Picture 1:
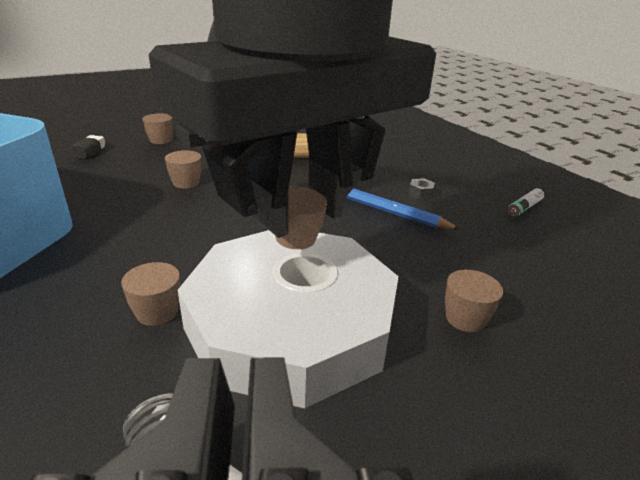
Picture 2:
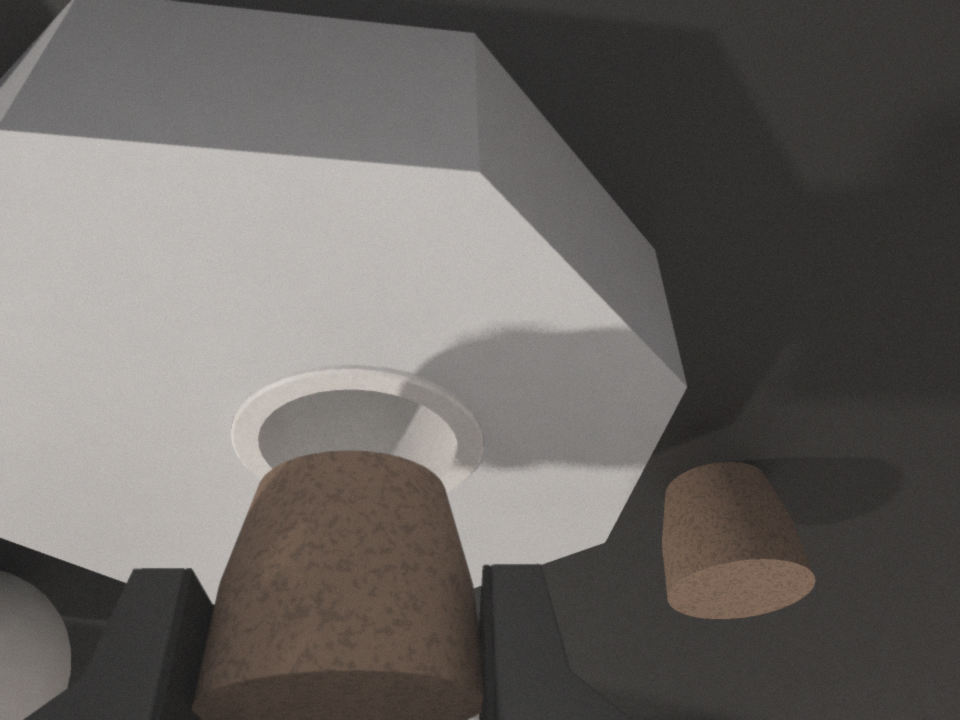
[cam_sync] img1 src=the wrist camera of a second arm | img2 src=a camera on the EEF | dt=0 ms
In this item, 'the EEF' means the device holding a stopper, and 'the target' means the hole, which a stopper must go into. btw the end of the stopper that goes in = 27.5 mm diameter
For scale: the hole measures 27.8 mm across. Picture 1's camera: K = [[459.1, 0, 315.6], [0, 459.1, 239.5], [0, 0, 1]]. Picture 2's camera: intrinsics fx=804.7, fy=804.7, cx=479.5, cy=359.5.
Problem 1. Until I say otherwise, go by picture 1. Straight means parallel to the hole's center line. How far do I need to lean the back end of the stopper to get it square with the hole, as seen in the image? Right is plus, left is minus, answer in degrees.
-3°

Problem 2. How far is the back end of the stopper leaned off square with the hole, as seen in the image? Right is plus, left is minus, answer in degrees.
3°

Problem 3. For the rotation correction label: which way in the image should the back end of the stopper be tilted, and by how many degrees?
Left, 3°

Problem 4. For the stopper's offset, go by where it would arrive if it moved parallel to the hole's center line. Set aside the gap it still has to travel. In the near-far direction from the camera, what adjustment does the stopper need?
Move it nearer the camera.

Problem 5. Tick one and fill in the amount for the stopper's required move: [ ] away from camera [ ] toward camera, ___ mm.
Toward camera, 10.4 mm

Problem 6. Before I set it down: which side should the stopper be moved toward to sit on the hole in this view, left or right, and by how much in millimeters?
Right, 5.8 millimeters

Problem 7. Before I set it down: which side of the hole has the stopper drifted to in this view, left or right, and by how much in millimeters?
Left, 5.8 millimeters

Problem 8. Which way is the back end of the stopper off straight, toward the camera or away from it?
Toward the camera, by 2°.

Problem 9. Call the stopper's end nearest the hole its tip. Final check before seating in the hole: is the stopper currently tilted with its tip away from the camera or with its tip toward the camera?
It is tilted with its tip 2° away from the camera.

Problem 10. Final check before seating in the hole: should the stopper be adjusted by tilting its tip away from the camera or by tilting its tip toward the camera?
It should be adjusted by tilting its tip 2° toward the camera.
